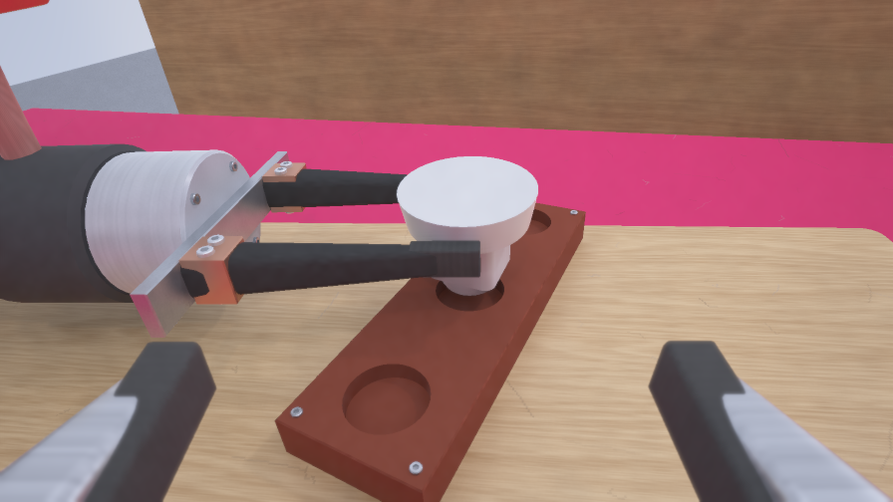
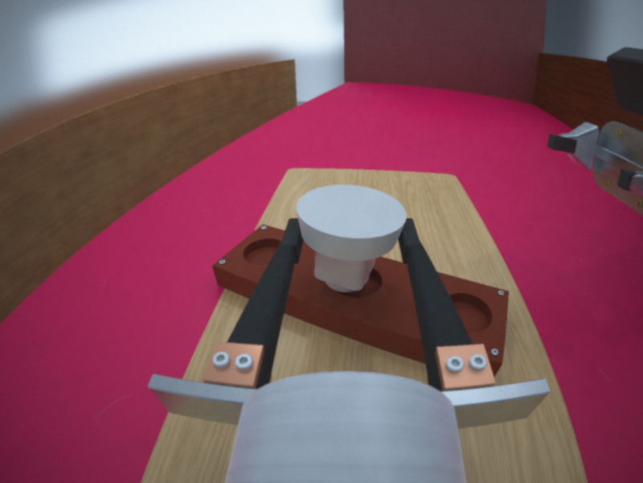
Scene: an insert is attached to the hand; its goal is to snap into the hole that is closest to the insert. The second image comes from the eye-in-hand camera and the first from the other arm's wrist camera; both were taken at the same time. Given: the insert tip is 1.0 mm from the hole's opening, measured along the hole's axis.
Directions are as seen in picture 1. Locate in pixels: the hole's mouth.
[469, 288]
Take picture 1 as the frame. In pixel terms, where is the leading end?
[470, 277]
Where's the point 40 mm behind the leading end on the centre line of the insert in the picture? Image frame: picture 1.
[467, 205]
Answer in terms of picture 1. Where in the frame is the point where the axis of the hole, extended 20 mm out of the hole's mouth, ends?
[468, 252]
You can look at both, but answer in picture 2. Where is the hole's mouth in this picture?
[356, 279]
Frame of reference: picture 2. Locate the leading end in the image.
[344, 278]
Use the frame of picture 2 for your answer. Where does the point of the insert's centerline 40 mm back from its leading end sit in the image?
[350, 221]
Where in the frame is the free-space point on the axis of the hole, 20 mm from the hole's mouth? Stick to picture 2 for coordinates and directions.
[357, 253]
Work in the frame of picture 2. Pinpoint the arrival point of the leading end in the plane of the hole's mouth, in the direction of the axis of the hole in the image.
[344, 279]
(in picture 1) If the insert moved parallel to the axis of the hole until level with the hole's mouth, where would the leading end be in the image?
[470, 279]
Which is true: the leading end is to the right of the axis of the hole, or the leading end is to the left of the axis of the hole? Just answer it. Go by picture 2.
Left
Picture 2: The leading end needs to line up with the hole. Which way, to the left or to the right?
Right
